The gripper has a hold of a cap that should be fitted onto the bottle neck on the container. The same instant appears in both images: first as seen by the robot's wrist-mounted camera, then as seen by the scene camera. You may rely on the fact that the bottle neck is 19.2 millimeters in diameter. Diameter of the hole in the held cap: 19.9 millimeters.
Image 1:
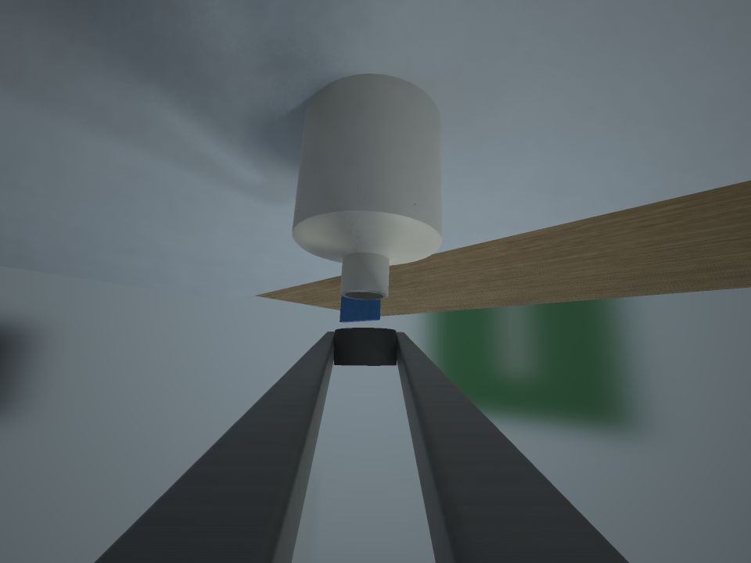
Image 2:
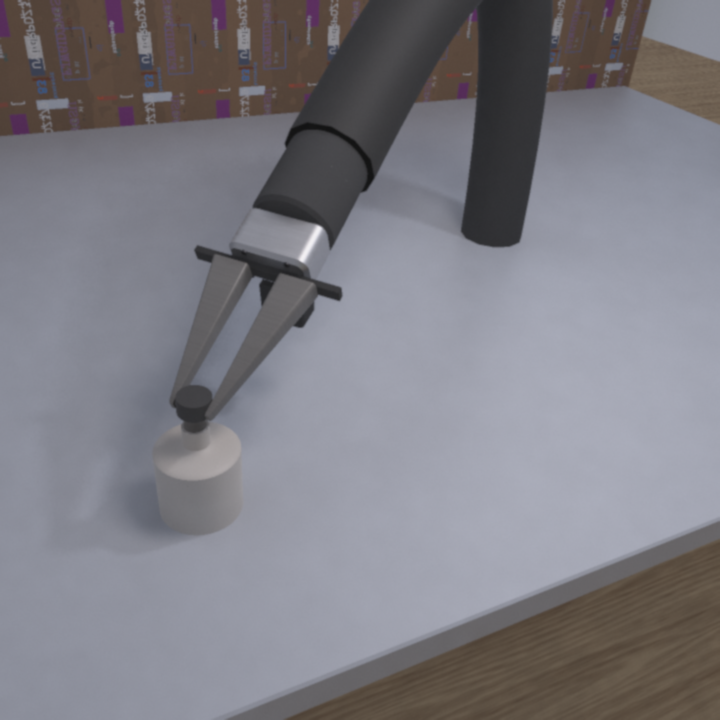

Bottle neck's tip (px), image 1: [364, 295]
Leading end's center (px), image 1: [365, 330]
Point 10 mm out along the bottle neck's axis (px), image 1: [362, 320]
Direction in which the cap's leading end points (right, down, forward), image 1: [0.01, -0.97, 0.24]
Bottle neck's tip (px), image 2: [195, 425]
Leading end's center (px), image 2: [194, 411]
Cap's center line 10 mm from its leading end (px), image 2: [194, 399]
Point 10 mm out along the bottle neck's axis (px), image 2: [194, 413]
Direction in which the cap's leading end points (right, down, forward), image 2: [-0.10, 0.80, 0.59]
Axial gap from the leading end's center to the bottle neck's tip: 13.5 mm
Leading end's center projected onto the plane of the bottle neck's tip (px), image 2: [195, 426]
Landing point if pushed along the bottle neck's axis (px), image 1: [367, 296]
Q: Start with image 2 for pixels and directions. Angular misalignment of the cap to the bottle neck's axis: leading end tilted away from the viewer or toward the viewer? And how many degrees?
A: Away, 1 deg
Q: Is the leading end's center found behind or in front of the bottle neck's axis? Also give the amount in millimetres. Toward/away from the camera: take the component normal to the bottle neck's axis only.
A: In front, 1.6 mm
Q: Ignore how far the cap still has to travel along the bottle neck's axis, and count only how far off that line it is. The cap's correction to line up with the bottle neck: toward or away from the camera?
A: Away
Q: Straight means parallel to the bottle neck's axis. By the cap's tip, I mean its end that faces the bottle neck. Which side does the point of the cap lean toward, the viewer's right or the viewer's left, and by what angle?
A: The viewer's left, 2°
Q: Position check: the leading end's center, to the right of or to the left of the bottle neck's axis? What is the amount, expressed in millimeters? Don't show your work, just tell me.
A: Right, 0.4 mm
